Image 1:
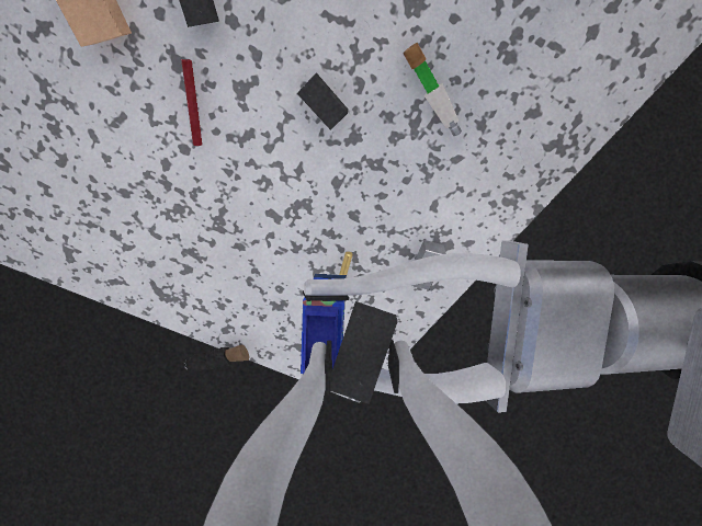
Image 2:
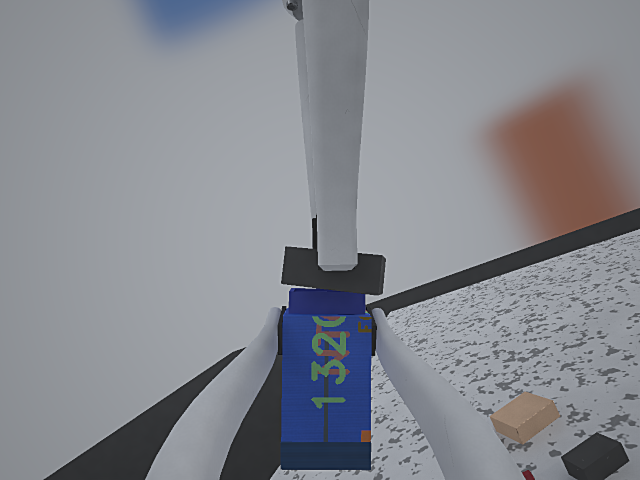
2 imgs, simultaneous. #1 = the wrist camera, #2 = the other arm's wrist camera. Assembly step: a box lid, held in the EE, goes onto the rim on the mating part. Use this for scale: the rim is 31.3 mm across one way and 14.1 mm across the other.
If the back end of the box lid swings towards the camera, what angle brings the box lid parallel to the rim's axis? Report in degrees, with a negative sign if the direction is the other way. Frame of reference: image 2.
4

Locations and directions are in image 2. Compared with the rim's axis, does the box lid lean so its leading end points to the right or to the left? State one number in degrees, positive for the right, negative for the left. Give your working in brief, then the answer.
Leading end at [333, 289]
10 mm back along its center line: [336, 262]
If it were straight, that would be at [333, 262]
The difference has a component of 2.6 px to the right
At about 2.66 px/mm, that's 2.6 / 2.66 = 1.0 mm
Its back end leans asin(1.0 / 10) = 6° that way, so its leading end points to the left
Answer: -6

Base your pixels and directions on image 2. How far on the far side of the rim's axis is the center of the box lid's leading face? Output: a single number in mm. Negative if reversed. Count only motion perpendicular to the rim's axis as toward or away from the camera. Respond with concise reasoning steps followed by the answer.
Image 2: leading end at [333, 289], rim at [326, 290]
Image 1: leading end at [362, 346], rim at [319, 346]
Let g be the gap along the axis, d the offset away from image 2's camera, and s the offset to the right in image 2
s ≈ 2.6 mm
In image 2 it looks 0.3 mm out along the axis: 0.99 g + 0.11 d = 0.3
In image 1 it looks 17.9 mm across the axis (right is positive): -0.99 d - 0.13 s = 17.9
Solving: g = 2.3 mm, d = -18.4 mm
Answer: -18.4

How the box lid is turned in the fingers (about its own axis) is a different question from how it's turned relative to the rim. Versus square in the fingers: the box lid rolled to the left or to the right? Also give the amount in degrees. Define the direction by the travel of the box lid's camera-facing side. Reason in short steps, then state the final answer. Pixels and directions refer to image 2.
Across its leading end, its midline runs from [289, 284] to [380, 295]
Square in the fingers, that would run from [286, 284] to [379, 294]
So it's rolled about 19° to the left
Answer: 19° left

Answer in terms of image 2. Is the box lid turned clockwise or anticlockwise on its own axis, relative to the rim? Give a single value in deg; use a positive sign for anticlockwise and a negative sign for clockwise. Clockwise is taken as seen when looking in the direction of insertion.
-15

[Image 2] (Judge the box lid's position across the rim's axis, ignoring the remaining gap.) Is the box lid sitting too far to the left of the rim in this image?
No

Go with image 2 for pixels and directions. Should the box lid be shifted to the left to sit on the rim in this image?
Yes

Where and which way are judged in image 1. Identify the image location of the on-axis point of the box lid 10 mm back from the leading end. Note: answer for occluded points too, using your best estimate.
[361, 353]

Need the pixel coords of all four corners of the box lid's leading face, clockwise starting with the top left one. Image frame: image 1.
[355, 300], [395, 314], [369, 390], [329, 377]

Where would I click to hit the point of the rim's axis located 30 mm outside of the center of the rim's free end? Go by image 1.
[312, 377]

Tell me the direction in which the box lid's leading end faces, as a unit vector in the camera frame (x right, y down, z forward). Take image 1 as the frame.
[0.06, -0.07, 1.00]

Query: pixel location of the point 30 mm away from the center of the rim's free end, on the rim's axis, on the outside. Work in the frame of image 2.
[327, 219]

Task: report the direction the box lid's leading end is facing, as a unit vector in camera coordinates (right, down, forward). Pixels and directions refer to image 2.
[-0.11, 0.99, -0.09]

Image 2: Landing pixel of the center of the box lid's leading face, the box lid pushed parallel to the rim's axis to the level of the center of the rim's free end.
[333, 295]

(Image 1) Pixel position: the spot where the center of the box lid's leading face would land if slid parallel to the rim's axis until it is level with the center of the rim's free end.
[362, 344]

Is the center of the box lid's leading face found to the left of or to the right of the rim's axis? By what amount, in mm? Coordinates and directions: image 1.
18.4 mm right
